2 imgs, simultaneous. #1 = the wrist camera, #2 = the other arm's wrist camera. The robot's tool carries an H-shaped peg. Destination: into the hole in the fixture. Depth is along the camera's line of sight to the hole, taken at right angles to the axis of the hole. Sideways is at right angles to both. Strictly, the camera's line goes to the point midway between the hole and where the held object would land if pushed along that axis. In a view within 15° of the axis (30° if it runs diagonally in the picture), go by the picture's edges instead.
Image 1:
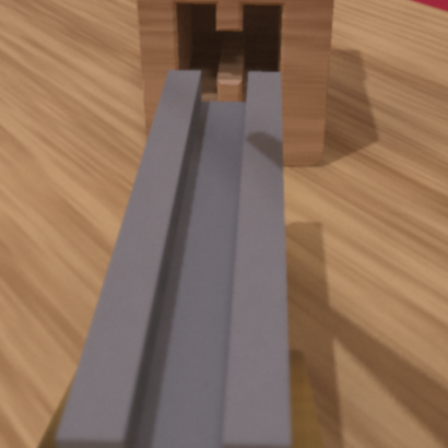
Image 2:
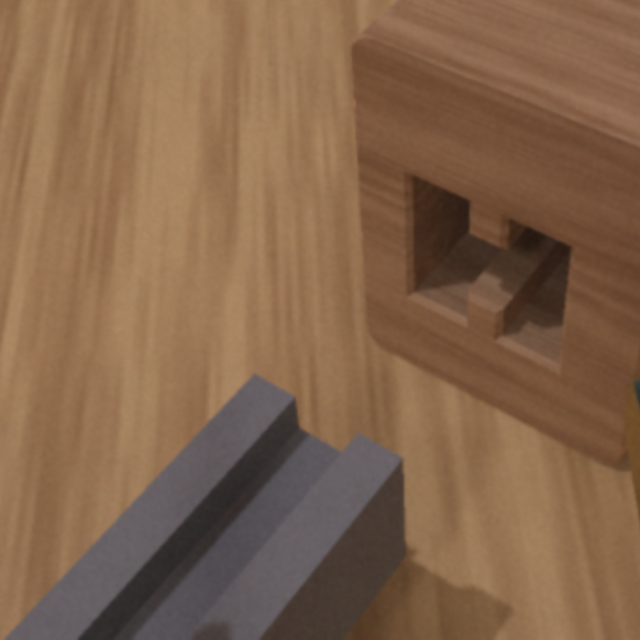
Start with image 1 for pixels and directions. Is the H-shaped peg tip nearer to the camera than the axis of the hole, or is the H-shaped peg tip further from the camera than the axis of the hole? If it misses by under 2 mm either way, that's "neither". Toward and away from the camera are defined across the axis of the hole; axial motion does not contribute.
neither
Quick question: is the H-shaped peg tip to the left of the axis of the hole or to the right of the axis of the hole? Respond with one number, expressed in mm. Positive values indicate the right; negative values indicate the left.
1.0
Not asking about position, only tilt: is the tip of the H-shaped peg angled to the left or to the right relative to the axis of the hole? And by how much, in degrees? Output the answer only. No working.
0 degrees
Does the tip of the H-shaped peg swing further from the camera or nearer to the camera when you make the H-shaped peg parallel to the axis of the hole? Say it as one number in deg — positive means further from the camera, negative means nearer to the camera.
0
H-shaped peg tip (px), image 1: (225, 122)
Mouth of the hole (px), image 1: (229, 57)
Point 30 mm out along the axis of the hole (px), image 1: (223, 98)
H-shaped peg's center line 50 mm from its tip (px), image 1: (211, 236)
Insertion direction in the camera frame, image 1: [0.02, -0.55, 0.83]
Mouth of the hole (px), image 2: (483, 274)
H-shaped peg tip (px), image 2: (331, 466)
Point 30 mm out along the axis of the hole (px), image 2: (380, 397)
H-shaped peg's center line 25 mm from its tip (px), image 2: (221, 597)
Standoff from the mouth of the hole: 43.9 mm
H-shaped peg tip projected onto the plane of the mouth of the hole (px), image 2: (488, 278)
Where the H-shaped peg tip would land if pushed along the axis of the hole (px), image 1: (232, 58)
